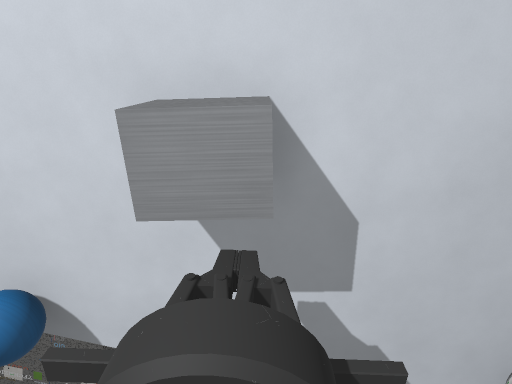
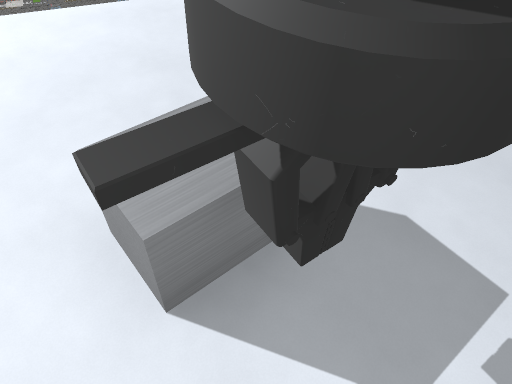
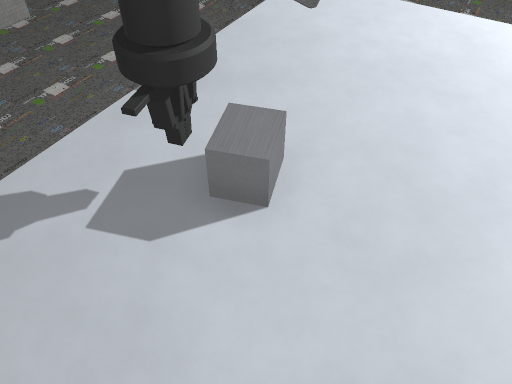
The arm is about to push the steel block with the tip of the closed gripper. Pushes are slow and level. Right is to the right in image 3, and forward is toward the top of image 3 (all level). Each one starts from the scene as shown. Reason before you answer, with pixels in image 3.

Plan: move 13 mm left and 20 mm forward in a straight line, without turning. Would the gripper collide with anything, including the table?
Path of the gripper's tip: (180, 137) to (168, 124)
Height above the table: 50 mm to 50 mm
Nothing is in the way.
Answer: No.

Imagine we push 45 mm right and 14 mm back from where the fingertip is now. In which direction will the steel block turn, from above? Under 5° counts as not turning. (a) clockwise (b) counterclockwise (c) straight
Center of mass: (248, 153)
Path: (180, 137) to (227, 147)
Looking along the push, its line passes 20 mm right of the center of mass.
Pushing on the right turns it counterclockwise.
Answer: b
